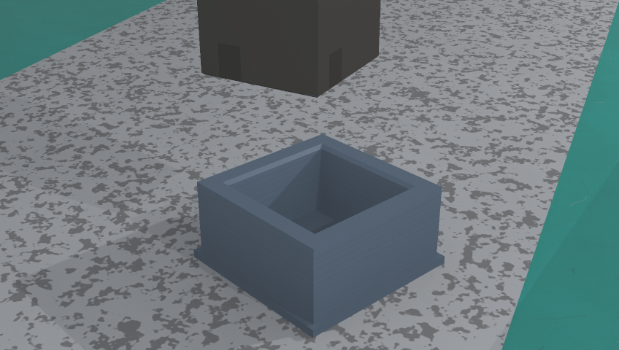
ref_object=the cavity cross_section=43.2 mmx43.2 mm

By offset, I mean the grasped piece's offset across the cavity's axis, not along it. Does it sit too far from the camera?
No.
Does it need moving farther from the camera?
Yes.
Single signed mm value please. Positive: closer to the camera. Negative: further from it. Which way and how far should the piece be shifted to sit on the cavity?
-7.3
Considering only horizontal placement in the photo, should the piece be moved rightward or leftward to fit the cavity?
It should be moved rightward.
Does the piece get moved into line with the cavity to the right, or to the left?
right
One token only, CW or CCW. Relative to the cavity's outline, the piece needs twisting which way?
CW
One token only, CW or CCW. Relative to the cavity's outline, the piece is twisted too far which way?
CCW
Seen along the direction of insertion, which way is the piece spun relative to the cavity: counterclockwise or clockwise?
It's spun counterclockwise.
